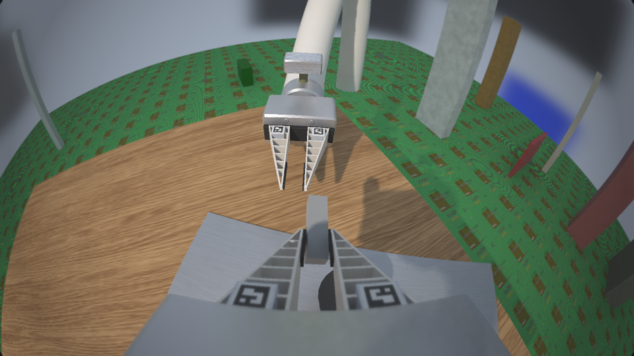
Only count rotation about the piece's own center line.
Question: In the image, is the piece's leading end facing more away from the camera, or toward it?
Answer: away
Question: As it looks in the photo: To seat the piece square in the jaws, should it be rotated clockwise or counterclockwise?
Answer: counterclockwise
